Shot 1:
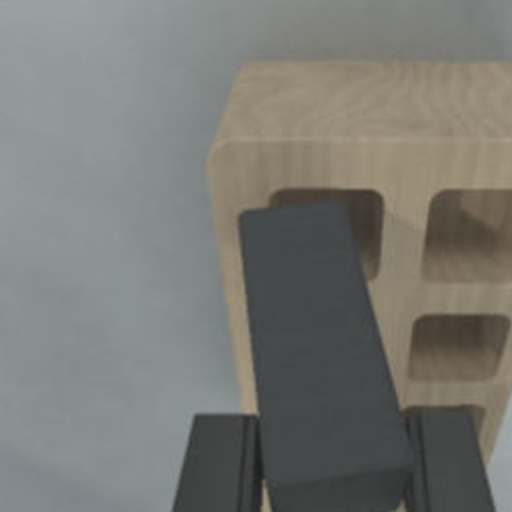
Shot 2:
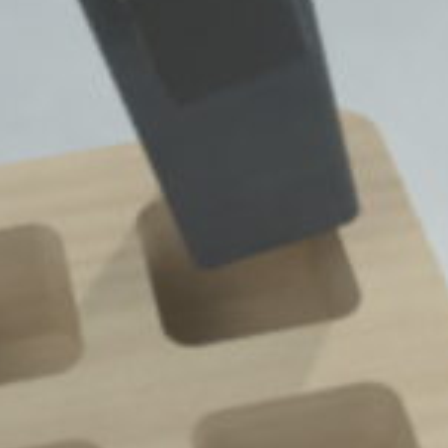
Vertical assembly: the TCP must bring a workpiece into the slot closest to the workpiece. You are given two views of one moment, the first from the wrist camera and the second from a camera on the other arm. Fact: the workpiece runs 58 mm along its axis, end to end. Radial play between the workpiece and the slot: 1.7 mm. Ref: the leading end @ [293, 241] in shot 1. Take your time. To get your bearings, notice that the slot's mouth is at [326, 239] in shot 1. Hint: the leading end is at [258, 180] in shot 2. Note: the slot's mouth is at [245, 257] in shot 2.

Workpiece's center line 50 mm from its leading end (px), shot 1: [331, 451]
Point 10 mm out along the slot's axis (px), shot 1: [326, 264]
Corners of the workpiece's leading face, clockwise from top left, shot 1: [240, 210], [341, 199], [339, 267], [250, 278]
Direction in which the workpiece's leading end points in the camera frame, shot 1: [-0.17, -0.79, 0.59]
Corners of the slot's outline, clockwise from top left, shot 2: [130, 205], [316, 171], [370, 314], [167, 353]
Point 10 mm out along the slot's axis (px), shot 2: [244, 204]
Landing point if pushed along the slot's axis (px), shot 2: [258, 213]
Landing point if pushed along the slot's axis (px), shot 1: [294, 226]
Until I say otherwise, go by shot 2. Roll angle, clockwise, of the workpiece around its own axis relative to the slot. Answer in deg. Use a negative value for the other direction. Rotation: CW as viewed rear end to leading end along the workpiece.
-1
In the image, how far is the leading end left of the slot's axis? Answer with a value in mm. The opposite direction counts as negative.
-1.8
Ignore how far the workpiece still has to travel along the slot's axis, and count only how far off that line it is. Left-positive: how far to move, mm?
1.8 mm
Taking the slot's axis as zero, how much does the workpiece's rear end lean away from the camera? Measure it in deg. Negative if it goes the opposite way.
-12
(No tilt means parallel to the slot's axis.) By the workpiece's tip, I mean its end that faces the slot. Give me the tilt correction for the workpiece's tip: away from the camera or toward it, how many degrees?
Toward the camera, 12°
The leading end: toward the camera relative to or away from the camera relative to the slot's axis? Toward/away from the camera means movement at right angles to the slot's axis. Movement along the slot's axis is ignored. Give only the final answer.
Away
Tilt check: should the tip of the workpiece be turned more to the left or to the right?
left
